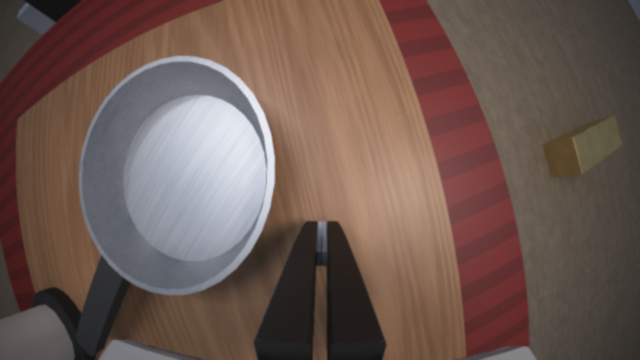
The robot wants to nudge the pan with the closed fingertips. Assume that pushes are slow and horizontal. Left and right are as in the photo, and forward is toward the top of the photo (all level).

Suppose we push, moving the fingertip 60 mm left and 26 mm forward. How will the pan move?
It slides, and turns counterclockwise by about 5° (seen from above).

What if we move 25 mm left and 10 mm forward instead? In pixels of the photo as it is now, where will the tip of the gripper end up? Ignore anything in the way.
(280, 210)

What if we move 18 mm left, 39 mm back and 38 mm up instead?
(283, 315)
